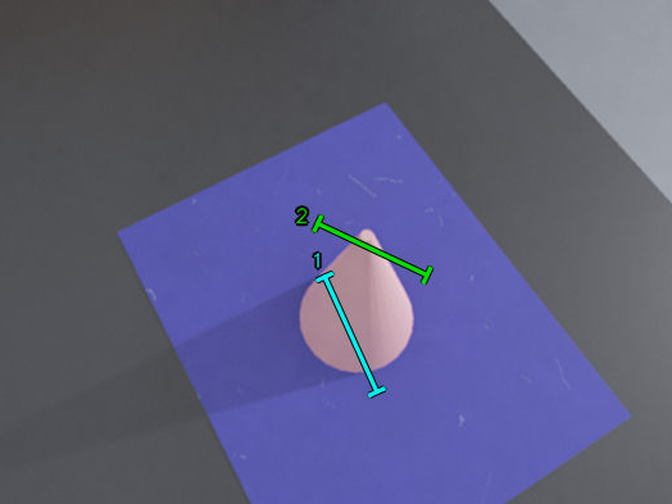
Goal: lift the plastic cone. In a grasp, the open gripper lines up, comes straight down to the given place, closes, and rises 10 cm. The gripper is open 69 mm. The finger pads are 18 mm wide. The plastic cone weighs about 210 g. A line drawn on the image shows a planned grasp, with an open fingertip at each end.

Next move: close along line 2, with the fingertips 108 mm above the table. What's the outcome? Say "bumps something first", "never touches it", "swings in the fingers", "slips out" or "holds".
holds
